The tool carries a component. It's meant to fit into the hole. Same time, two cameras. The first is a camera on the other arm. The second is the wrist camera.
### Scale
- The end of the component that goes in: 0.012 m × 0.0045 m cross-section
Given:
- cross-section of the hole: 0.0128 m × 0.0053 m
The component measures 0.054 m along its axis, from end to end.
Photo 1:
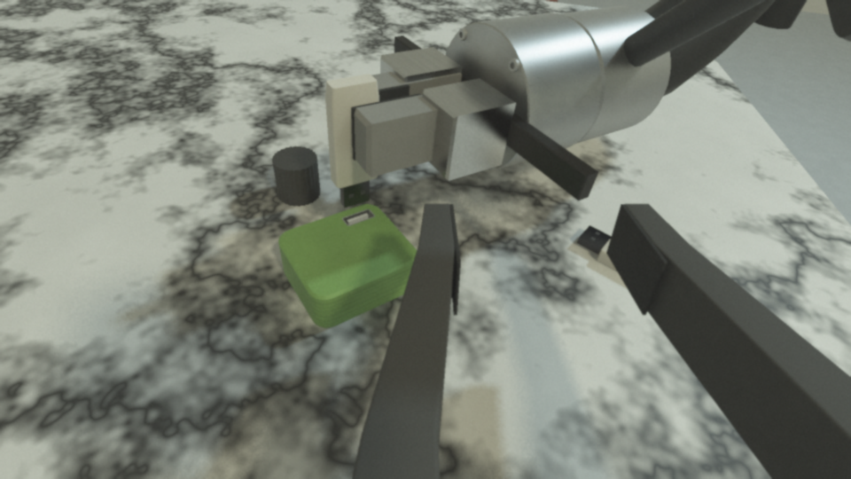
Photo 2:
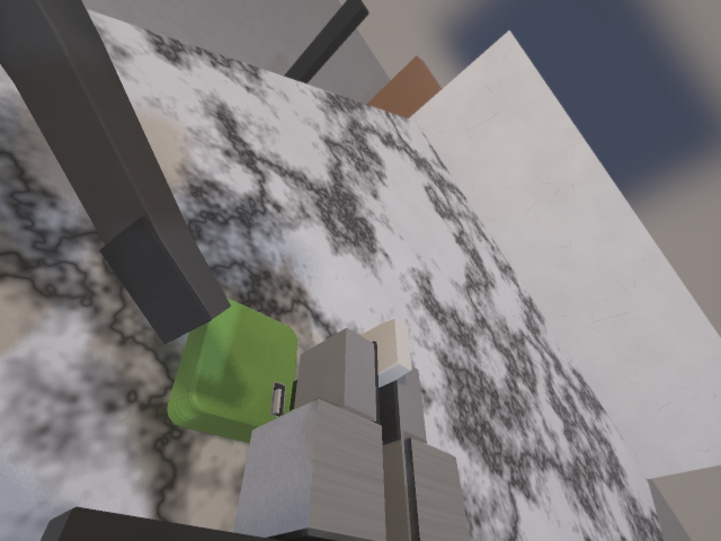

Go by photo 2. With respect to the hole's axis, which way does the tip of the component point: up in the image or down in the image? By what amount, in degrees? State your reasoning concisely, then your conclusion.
Tip at [295, 397]
50 mm back along its center line: [393, 348]
If it were straight, that would be at [393, 348]
The difference has a component of 0.0 px down in the image
At about 3.18 px/mm, that's 0.0 / 3.18 = 0.0 mm
Its back end leans asin(0.0 / 50) = 0° that way
Answer: 0°

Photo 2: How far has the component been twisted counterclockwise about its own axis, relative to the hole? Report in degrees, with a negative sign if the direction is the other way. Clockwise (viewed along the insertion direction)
-3

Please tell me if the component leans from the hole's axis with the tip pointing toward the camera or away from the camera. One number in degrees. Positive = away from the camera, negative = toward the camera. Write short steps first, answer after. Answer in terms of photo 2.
If it were straight, the component would be seen about 43° from end-on
It's seen about 43° from end-on
Its back end leans 43 - 43 = 0°
Answer: 0

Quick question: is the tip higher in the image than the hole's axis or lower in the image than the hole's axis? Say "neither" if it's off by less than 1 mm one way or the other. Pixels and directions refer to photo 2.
lower

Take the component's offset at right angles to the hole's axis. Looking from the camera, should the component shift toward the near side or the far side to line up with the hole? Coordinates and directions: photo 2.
Near side

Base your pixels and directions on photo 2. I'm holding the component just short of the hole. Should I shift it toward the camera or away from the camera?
I should shift it toward the camera.
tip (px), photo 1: [355, 201]
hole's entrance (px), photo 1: [358, 217]
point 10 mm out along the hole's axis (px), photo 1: [358, 199]
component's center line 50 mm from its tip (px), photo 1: [352, 91]
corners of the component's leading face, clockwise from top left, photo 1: [340, 202], [365, 195], [370, 200], [344, 208]
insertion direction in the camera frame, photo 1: [-0.07, 0.73, 0.67]
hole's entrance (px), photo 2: [278, 399]
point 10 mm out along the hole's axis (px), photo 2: [294, 390]
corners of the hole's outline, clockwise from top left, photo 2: [274, 382], [285, 385], [282, 417], [270, 413]
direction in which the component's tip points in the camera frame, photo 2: [-0.72, 0.48, 0.50]
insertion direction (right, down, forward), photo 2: [-0.72, 0.48, 0.50]
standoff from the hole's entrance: 6.0 mm
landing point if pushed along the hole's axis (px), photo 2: [285, 402]
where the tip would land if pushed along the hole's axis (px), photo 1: [355, 212]

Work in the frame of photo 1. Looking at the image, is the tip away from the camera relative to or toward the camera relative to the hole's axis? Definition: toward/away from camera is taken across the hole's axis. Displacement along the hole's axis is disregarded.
away
